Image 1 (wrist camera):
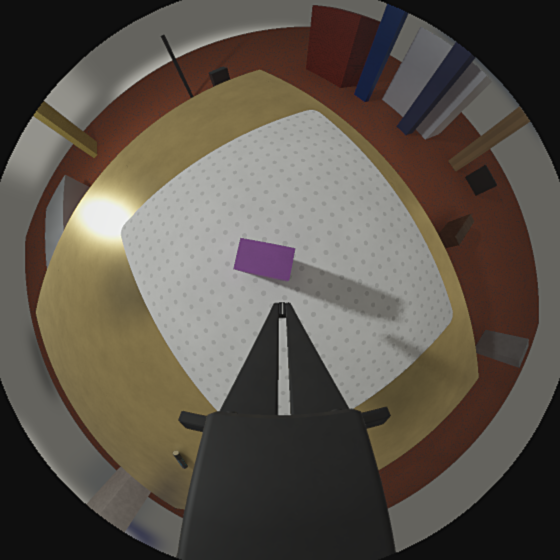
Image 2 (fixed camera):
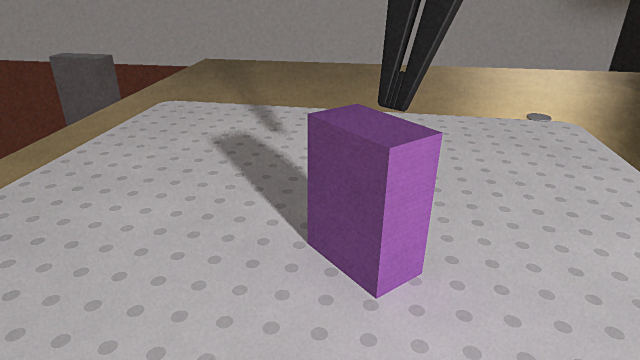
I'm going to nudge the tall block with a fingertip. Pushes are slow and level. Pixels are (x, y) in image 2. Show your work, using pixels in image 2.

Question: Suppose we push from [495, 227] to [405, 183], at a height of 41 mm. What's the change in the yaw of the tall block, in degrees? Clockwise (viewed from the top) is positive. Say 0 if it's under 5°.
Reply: Center of mass: [366, 195]
Looking along the push, its line passes 8 mm right of the center of mass.
Pushing on the right turns it counterclockwise.
Answer: -28
